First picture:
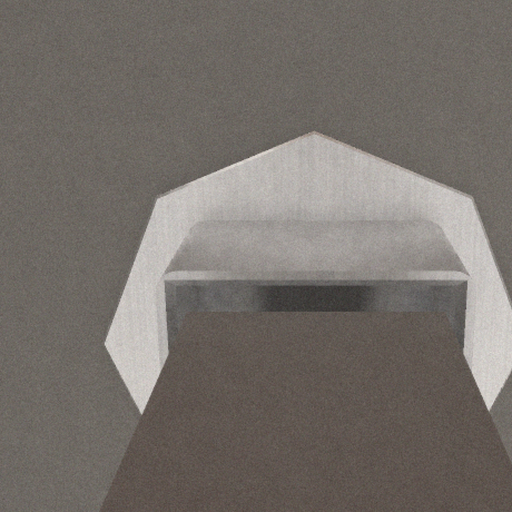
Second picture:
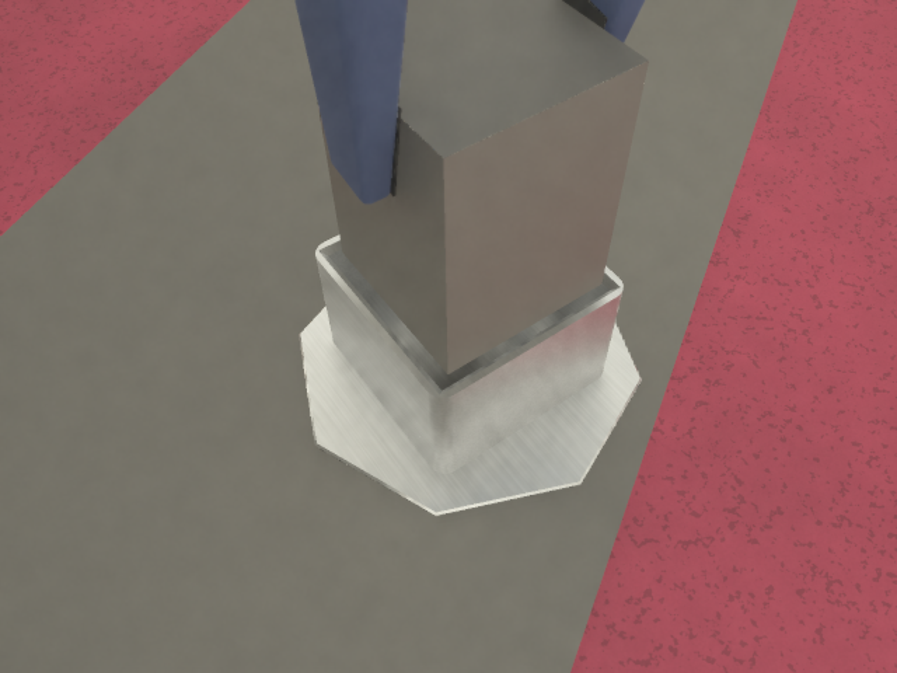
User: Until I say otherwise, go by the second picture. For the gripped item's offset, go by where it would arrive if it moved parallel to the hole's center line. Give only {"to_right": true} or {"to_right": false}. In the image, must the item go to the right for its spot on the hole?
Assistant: {"to_right": false}
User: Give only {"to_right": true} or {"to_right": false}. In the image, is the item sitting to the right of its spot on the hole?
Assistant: {"to_right": true}
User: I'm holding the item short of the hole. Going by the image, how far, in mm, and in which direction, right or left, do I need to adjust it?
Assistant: 1.0 mm, left
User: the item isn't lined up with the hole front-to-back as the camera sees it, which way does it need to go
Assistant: back, away from the camera
